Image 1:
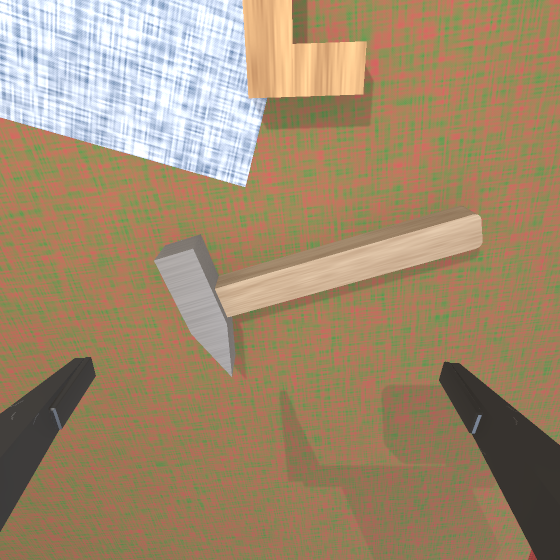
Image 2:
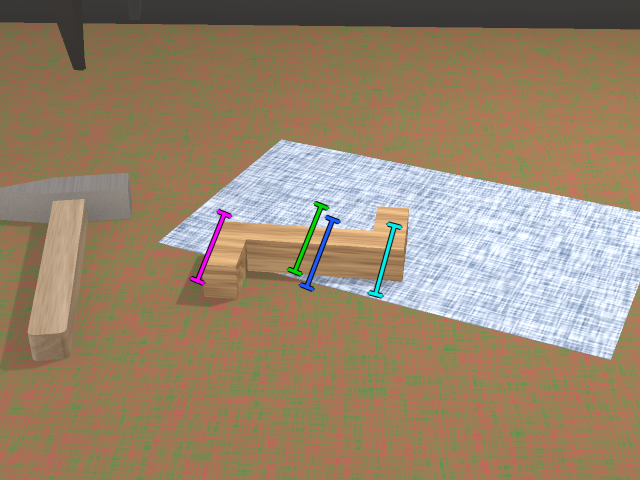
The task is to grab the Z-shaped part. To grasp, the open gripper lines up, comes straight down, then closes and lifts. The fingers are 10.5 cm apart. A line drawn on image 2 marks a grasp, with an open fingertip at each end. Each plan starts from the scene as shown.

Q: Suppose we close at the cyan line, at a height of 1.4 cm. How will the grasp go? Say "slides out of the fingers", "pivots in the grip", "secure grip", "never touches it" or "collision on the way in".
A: collision on the way in

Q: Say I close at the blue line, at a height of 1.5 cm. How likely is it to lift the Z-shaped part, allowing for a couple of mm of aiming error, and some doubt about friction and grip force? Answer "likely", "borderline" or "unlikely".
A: likely

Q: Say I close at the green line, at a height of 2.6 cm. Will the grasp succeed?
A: Yes.
